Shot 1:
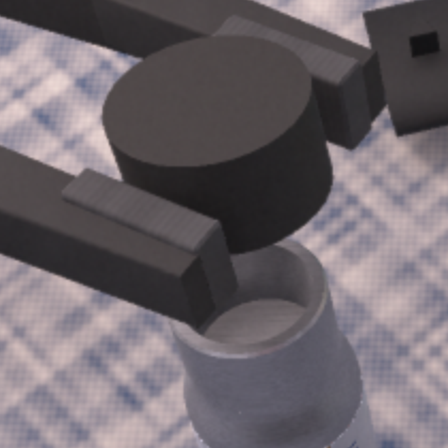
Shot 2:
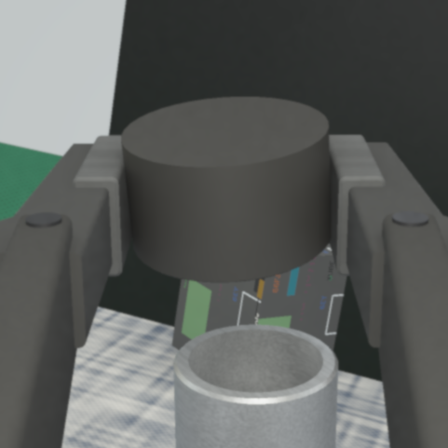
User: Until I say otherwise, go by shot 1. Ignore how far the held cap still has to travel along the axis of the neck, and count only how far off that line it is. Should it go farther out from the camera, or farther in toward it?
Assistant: Farther in toward the camera, 2.6 mm.
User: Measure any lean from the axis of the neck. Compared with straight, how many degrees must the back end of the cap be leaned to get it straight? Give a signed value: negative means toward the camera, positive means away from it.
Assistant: -6°
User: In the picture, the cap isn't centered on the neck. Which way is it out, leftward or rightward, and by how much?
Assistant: Rightward, 2.9 mm
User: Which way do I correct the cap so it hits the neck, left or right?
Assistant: left
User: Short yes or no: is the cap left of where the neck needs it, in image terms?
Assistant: No
